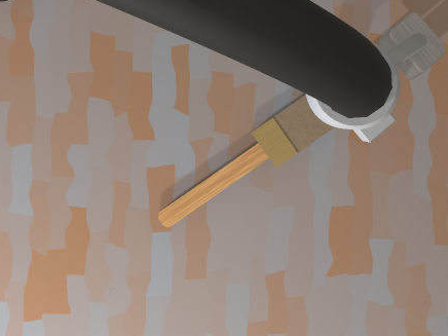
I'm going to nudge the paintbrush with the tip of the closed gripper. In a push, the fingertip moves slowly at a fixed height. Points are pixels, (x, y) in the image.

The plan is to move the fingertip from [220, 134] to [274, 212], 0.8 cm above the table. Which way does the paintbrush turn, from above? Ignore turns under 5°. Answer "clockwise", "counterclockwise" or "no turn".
counterclockwise
